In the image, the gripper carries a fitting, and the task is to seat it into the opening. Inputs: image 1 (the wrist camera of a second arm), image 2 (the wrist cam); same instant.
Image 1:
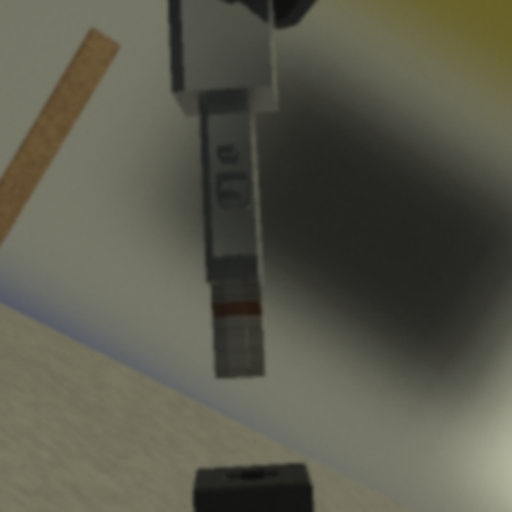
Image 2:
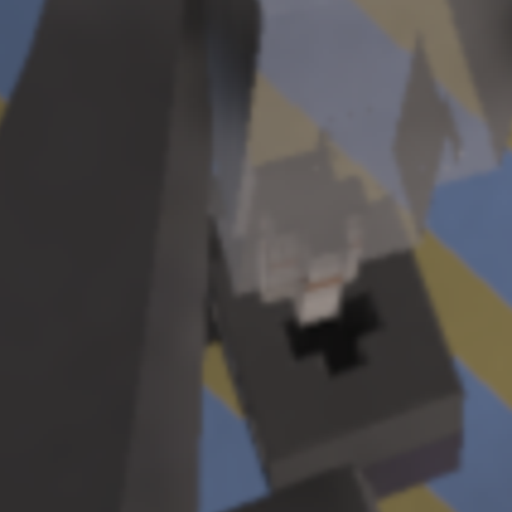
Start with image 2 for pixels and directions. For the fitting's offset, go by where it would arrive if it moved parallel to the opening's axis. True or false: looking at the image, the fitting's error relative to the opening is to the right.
False
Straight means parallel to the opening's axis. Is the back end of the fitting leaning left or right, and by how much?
Right, 5°
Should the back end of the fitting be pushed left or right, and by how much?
Left, 5°
